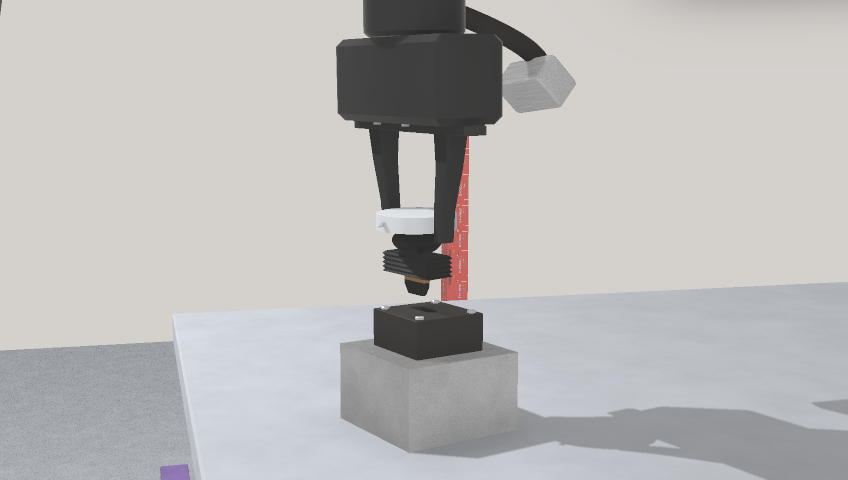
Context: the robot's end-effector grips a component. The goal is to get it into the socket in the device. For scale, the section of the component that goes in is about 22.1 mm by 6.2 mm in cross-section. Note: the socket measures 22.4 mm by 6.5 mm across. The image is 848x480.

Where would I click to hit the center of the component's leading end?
(417, 293)

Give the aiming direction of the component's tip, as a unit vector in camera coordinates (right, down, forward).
[0.01, 0.99, 0.16]

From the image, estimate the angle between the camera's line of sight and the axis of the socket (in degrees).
79

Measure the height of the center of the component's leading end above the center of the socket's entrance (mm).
10.8

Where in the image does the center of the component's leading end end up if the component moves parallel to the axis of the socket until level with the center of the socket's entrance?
(417, 309)

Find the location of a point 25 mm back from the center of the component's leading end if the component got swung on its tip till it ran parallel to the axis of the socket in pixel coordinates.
(417, 256)

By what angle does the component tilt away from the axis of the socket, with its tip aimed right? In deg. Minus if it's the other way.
1

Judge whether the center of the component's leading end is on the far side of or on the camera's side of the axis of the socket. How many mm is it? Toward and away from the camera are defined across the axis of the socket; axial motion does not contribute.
Unclear from this view: somewhere between 6.0 mm to the camera's side and 9.0 mm to the far side. I'd look again from closer, or from another side.

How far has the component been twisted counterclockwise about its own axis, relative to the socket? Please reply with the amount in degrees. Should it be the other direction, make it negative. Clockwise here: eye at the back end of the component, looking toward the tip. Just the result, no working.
6

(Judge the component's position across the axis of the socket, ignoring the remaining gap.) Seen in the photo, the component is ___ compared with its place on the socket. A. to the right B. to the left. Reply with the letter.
B

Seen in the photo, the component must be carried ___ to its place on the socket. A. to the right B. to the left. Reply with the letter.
A

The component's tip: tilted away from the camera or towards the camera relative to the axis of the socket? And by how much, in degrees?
2° away
